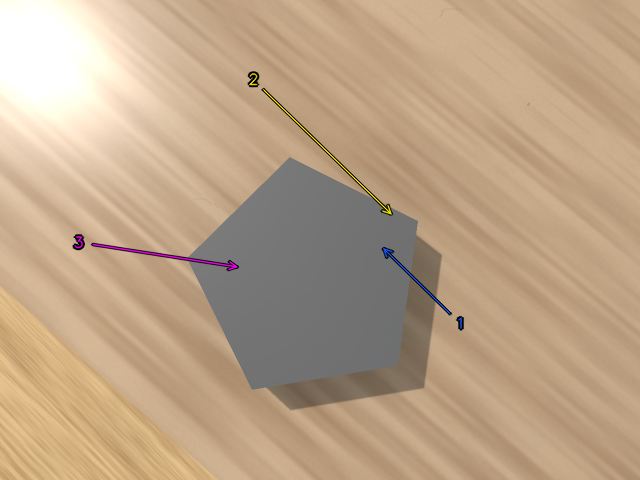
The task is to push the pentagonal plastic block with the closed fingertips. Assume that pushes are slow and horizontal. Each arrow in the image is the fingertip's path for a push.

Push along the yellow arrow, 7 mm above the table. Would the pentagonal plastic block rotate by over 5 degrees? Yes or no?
Yes
